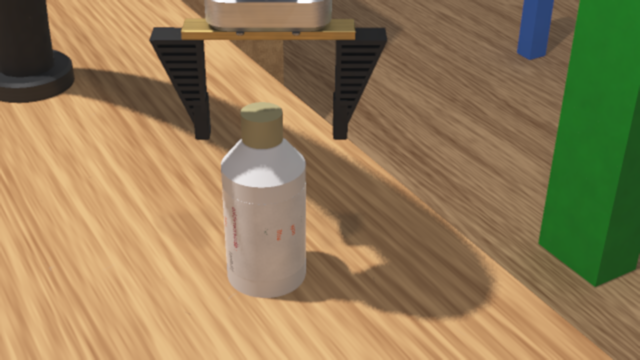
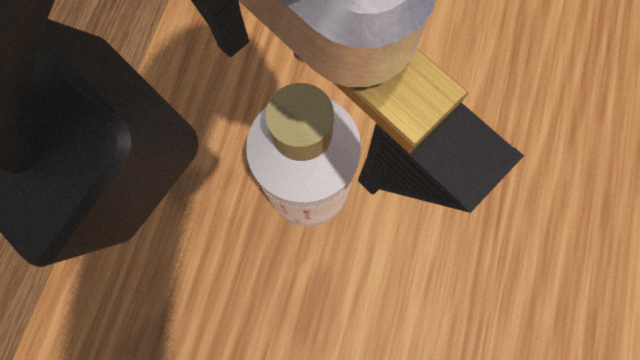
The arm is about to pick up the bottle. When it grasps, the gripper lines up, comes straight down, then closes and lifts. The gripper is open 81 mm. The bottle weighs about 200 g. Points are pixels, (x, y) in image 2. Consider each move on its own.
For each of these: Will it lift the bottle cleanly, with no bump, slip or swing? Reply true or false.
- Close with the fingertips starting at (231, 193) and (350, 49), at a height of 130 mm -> true
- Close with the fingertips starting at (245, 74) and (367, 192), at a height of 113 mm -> true
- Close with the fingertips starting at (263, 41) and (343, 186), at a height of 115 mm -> true
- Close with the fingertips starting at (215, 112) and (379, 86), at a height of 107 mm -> false
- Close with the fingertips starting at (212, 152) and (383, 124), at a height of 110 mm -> true
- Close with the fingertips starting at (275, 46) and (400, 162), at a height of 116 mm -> false
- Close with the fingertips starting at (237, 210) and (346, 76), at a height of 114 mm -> true
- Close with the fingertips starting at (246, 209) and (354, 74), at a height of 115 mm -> true
